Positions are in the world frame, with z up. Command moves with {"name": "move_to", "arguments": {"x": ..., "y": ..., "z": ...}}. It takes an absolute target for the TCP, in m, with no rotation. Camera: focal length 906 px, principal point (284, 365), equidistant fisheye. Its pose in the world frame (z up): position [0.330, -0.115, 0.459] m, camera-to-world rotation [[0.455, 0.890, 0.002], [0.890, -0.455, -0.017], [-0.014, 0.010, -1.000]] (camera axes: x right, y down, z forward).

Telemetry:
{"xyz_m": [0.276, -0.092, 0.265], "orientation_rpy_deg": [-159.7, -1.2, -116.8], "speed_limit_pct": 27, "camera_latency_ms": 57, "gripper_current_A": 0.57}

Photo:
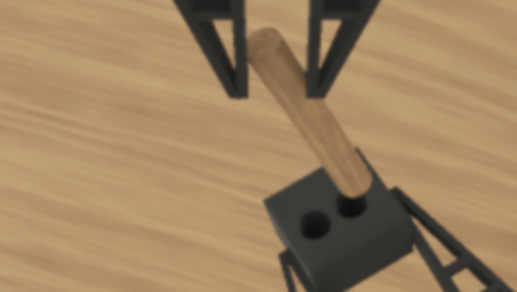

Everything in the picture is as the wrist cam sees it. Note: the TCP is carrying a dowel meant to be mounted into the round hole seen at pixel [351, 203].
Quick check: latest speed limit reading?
27%
